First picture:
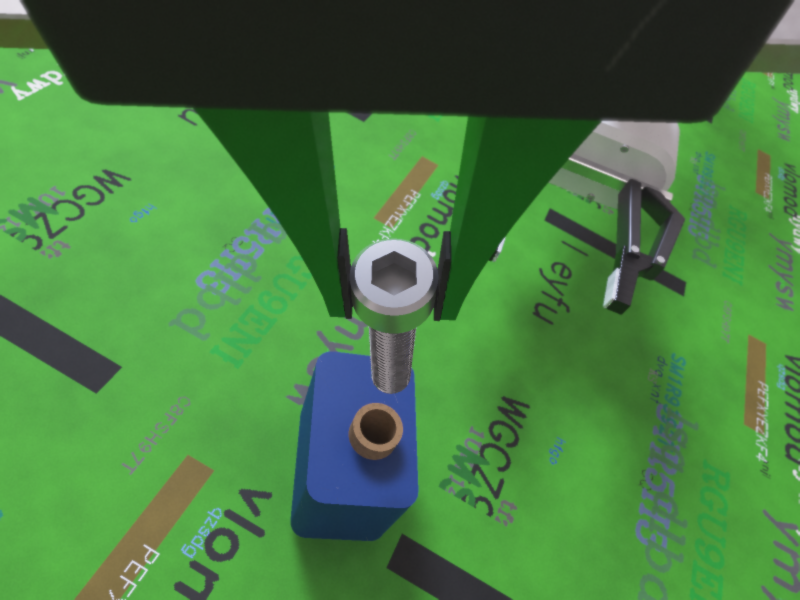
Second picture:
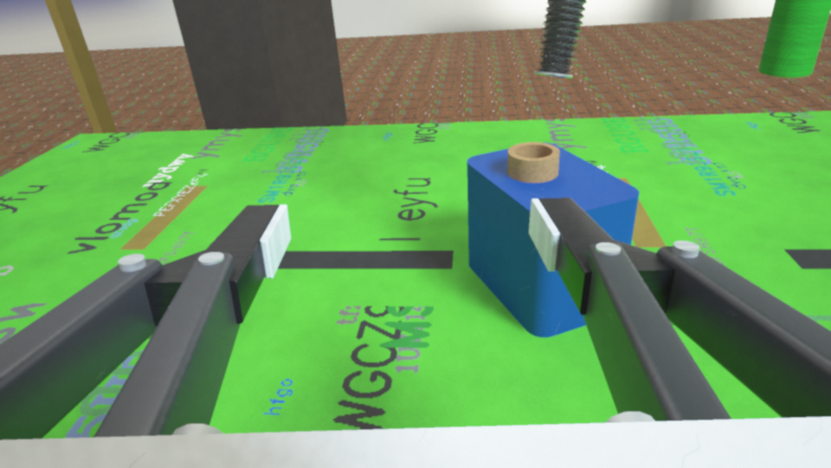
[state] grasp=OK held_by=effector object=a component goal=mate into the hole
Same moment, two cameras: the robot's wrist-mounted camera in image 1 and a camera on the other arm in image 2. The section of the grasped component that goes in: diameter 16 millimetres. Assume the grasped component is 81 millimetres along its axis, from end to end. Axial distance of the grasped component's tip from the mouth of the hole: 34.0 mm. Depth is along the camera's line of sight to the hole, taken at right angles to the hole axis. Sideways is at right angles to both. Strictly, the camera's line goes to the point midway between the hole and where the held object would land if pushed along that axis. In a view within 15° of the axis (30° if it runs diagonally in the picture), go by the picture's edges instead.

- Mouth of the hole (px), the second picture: (533, 151)

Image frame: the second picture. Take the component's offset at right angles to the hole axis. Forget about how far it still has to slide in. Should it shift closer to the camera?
No

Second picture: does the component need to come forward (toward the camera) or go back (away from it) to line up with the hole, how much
back, 4 mm
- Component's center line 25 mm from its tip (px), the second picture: (565, 10)
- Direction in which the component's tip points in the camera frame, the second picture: [-0.11, 0.95, 0.30]
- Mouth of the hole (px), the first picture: (378, 426)
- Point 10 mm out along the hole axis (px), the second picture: (534, 129)
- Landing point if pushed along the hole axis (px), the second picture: (548, 155)
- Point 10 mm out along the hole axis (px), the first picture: (383, 417)
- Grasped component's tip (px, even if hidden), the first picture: (391, 375)
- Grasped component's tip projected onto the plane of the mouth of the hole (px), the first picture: (372, 410)
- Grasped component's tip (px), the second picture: (553, 76)

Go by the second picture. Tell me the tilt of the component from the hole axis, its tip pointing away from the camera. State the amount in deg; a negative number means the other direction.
-15

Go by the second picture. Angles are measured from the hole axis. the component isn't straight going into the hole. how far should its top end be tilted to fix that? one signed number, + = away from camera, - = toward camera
-15°
